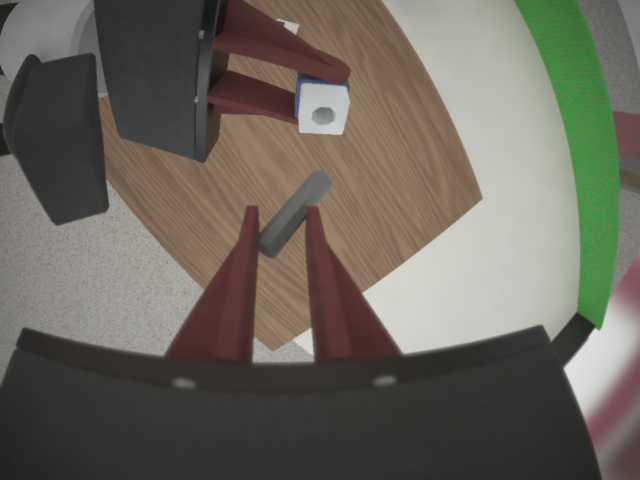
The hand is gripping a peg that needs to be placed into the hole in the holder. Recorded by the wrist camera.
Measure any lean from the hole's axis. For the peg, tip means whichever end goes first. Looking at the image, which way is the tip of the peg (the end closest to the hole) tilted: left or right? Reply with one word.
right

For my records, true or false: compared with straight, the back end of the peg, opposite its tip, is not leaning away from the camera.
True

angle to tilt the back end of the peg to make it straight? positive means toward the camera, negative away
-8°

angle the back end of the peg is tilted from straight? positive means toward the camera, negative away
+8°

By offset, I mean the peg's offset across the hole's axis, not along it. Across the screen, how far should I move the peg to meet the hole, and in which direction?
2.7 mm to the right

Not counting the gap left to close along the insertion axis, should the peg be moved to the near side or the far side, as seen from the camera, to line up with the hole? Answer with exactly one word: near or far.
near

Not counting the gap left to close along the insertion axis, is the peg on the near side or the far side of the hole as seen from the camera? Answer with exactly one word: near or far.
far
